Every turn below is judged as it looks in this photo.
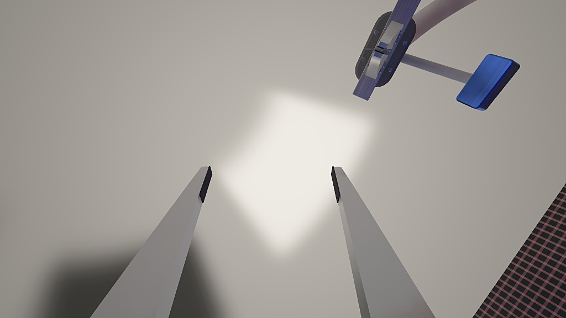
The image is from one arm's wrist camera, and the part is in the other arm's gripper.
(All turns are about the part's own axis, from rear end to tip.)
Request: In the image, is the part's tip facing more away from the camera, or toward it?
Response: Toward

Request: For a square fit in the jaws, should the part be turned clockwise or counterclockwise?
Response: Clockwise
